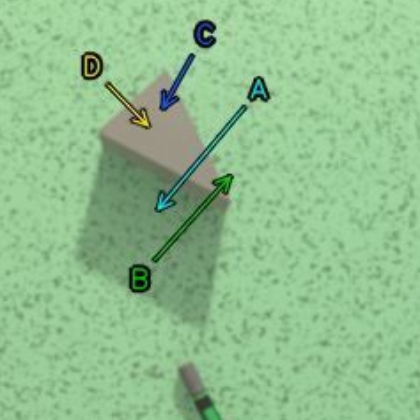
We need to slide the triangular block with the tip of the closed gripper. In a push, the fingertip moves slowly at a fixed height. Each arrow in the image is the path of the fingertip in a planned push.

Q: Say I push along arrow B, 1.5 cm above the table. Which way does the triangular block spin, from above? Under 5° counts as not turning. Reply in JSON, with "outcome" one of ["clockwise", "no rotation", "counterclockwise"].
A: {"outcome": "counterclockwise"}
